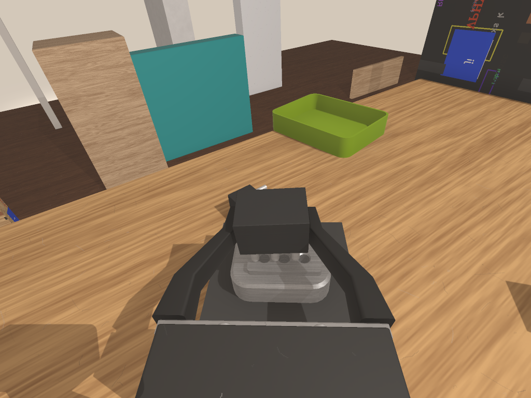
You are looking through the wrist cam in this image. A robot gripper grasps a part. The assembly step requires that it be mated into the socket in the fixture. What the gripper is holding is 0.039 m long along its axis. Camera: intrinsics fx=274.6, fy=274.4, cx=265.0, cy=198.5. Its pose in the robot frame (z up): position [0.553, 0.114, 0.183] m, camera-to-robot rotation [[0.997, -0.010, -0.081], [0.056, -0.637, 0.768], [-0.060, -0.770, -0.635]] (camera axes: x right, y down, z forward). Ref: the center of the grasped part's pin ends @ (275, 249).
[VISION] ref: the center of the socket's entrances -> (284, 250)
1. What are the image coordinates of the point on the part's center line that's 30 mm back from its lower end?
(272, 217)
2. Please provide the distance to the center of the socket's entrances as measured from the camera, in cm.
17.4 cm
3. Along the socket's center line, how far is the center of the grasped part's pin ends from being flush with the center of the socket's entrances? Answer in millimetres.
3.1 mm
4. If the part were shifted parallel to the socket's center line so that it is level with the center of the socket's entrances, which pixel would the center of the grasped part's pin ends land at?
(275, 252)
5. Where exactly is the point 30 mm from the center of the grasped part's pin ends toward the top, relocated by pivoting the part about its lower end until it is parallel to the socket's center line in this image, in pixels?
(273, 212)
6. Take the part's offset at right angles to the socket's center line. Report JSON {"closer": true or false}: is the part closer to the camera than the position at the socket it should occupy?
{"closer": true}
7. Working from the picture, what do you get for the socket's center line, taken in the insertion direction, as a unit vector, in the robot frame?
[0.00, 0.00, -1.00]
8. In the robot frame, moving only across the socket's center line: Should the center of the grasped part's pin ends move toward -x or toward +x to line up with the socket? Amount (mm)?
+x, 5.3 mm
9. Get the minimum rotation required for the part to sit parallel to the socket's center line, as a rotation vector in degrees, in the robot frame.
[-6, 1, 0]
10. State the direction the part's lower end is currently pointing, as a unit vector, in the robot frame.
[0.02, 0.11, -0.99]
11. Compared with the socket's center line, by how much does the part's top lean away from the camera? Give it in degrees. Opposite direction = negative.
-6
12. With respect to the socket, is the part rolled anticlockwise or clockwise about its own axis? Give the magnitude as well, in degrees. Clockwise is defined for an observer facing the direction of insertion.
anticlockwise, 2 deg
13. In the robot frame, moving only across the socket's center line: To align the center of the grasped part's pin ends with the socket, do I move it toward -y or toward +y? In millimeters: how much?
+y, 1.9 mm
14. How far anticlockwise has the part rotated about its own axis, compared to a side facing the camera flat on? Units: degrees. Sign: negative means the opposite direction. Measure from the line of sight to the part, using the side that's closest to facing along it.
-5
